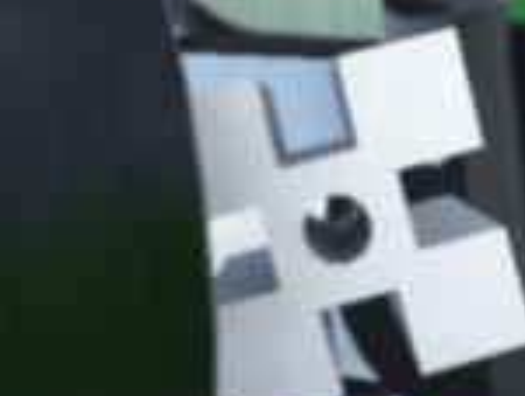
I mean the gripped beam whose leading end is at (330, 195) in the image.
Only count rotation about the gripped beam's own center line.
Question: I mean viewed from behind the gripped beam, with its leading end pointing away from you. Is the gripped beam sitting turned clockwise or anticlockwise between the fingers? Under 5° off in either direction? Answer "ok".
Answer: Anticlockwise
